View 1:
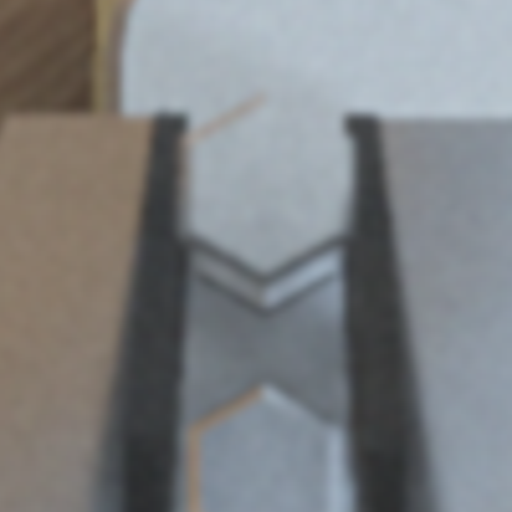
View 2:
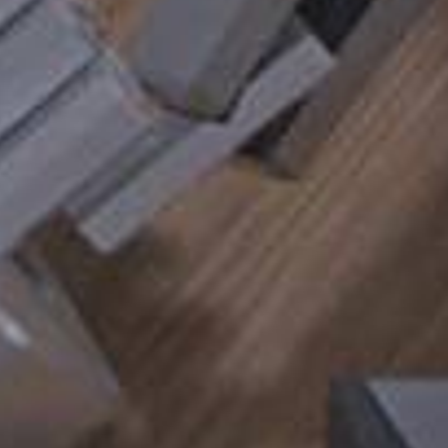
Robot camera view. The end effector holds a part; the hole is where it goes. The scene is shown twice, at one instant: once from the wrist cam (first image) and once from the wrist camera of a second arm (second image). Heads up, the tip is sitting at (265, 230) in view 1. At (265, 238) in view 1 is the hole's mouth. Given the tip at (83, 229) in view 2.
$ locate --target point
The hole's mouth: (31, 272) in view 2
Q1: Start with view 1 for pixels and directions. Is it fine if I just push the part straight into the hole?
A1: Yes. It's lined up and straight, so guide it straight in.
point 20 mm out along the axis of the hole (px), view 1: (265, 216)
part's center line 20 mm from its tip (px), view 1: (265, 204)
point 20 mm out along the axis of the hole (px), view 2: (181, 148)
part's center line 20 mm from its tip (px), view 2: (236, 103)
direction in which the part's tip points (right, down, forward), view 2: [-0.73, 0.64, 0.24]
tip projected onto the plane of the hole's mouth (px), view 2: (31, 273)
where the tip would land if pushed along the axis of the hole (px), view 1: (265, 237)
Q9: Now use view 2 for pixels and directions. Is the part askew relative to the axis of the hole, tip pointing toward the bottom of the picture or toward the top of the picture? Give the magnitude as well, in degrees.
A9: 0 degrees
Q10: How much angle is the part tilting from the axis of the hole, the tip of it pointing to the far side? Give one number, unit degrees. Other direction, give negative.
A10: 0
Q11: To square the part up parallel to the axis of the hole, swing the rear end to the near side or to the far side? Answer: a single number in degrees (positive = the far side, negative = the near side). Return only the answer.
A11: 0
